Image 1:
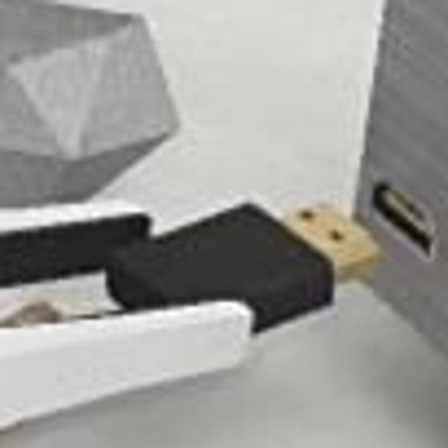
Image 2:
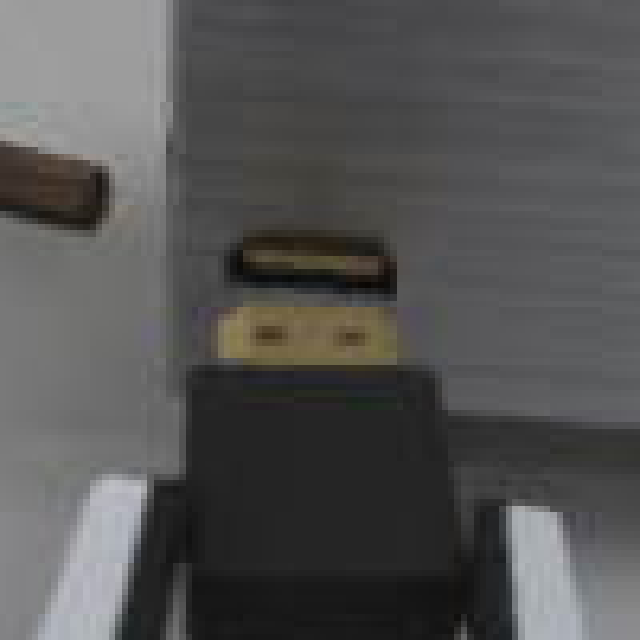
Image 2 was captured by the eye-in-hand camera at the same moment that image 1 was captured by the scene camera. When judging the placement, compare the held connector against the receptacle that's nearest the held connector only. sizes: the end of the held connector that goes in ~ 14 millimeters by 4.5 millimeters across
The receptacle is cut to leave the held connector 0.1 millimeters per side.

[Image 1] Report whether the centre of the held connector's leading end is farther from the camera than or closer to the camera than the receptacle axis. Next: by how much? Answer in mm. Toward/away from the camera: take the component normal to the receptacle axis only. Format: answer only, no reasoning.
farther, 0.6 mm

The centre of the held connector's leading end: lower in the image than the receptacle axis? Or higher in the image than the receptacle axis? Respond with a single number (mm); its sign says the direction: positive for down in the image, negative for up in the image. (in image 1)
0.9

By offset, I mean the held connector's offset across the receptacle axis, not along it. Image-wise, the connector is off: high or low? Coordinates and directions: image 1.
Low
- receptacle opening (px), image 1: (402, 214)
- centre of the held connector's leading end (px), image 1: (347, 231)
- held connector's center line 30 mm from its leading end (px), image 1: (159, 302)
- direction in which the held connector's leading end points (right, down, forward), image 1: [0.84, -0.25, 0.47]
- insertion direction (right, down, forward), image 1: [0.89, -0.09, 0.45]
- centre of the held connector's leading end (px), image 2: (307, 326)
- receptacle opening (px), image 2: (313, 265)
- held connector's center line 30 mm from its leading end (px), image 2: (325, 595)
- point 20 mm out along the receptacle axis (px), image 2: (300, 389)
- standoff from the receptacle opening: 8.4 mm
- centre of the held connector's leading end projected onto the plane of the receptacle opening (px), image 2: (312, 277)
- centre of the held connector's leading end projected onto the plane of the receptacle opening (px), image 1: (401, 222)

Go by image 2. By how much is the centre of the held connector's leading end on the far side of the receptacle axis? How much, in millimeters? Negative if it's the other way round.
1.1

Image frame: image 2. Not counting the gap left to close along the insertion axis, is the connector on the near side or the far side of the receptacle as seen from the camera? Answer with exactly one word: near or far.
far
